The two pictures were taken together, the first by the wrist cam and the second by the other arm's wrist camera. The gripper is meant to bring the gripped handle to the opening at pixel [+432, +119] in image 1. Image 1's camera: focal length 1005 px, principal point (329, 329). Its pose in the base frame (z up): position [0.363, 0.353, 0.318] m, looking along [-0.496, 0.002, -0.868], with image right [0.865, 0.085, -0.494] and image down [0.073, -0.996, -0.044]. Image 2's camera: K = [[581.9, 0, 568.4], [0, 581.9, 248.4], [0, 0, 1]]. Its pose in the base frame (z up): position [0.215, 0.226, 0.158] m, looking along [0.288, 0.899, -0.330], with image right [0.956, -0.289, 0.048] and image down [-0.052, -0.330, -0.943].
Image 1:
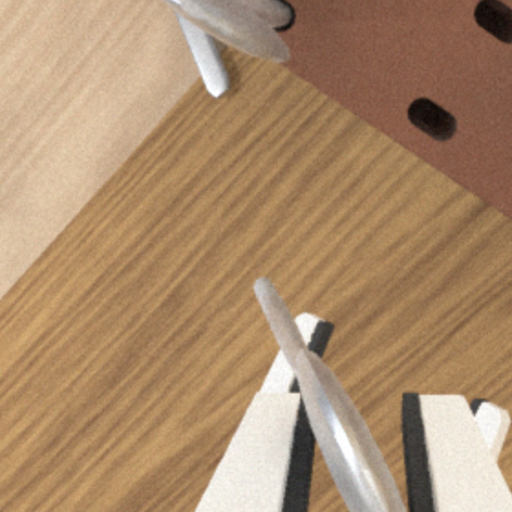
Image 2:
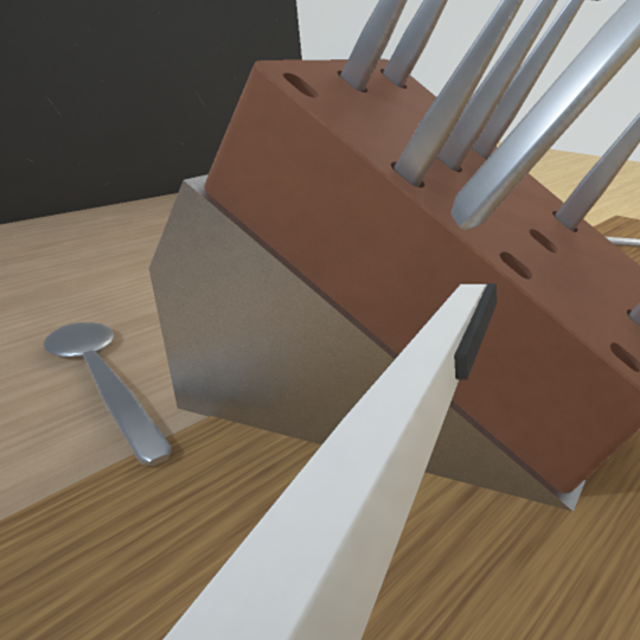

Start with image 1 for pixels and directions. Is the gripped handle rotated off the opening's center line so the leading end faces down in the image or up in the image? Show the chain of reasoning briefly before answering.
Leading end at (267, 296)
50 mm back along its center line: (287, 333)
If it were straight, that would be at (243, 367)
The difference has a component of 32.2 px up in the image
At about 4.94 px/mm, that's 32.2 / 4.94 = 6.5 mm
Its back end leans asin(6.5 / 50) = 7° that way, so its leading end points down in the image
Answer: down
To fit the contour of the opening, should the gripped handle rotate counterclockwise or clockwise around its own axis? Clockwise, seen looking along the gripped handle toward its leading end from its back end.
counterclockwise
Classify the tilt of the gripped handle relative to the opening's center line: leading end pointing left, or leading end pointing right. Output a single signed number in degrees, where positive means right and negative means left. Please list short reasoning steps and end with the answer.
Leading end at (267, 296)
50 mm back along its center line: (287, 333)
If it were straight, that would be at (243, 367)
The difference has a component of 43.8 px right
At about 5.21 px/mm, that's 43.8 / 5.21 = 8.4 mm
Its back end leans asin(8.4 / 50) = 10° that way, so its leading end points left
Answer: -10
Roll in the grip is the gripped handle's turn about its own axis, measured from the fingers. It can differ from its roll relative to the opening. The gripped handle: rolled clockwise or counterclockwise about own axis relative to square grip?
counterclockwise
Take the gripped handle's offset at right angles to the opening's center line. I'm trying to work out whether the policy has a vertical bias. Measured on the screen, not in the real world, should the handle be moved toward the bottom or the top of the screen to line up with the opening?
Top
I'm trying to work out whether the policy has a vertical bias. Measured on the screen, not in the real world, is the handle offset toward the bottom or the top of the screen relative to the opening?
Bottom
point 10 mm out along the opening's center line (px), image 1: (435, 123)
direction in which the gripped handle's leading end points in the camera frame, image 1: [-0.13, -0.17, 0.98]
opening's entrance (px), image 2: (516, 265)
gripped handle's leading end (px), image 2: (458, 221)
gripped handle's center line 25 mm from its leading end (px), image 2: (527, 143)
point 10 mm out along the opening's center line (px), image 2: (532, 244)
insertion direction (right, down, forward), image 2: [-0.57, 0.71, 0.42]
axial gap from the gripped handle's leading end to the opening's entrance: 29.4 mm
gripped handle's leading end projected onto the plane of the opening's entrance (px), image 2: (402, 304)
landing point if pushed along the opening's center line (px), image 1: (277, 266)
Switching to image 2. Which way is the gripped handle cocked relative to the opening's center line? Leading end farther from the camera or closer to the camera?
closer
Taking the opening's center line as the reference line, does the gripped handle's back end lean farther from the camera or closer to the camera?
farther
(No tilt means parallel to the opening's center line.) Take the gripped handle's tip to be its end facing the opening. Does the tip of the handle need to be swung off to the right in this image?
Yes.
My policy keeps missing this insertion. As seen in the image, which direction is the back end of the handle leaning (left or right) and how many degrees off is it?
Right, 6 degrees
